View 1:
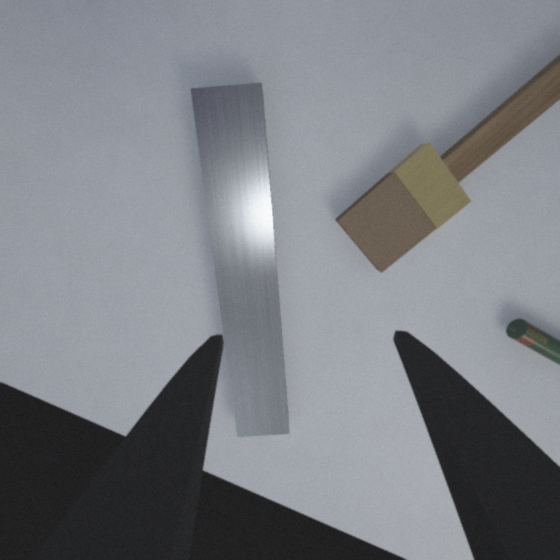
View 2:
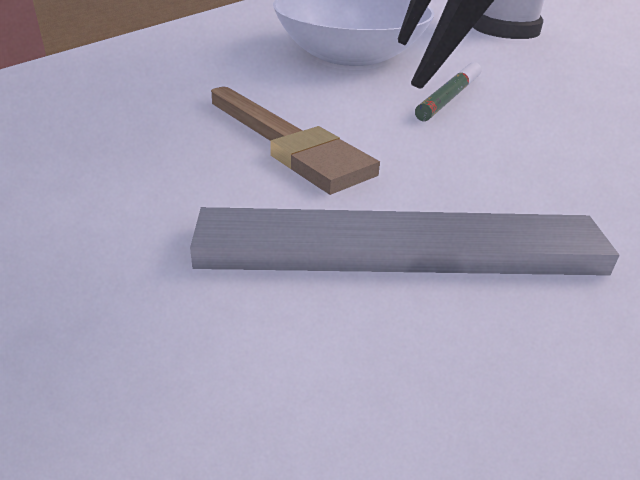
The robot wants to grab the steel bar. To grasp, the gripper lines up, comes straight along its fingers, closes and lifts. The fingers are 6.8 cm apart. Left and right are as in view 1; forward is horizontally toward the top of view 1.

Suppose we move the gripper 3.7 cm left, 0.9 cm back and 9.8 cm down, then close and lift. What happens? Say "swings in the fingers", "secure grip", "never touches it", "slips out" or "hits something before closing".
secure grip
